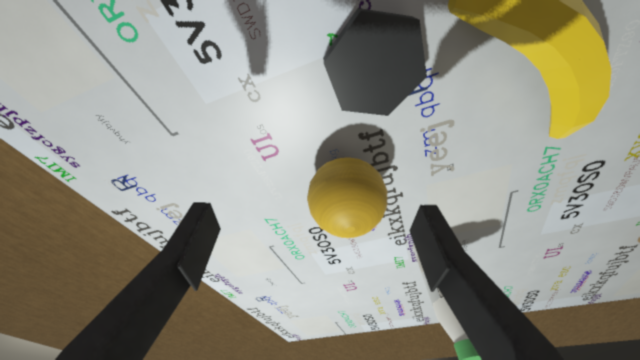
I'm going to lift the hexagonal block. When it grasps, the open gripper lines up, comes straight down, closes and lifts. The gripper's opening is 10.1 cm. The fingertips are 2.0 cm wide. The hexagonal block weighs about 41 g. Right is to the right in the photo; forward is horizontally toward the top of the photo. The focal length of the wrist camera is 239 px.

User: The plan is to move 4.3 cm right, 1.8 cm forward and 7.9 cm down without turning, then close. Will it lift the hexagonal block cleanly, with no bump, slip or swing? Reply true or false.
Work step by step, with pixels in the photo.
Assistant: Open fingertips: (305, 114) and (446, 116)
Their height above the table: 1.8 cm
Way in: clear.
Between the pads: nothing. They close 0.3 cm short of it.
Answer: false
